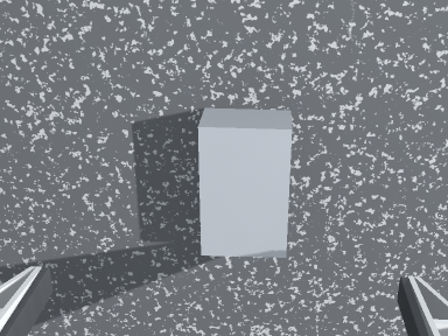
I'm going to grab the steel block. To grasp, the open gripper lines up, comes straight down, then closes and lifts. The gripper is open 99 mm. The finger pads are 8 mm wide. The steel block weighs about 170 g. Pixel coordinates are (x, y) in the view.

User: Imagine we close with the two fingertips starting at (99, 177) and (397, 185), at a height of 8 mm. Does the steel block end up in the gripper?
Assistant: Yes.
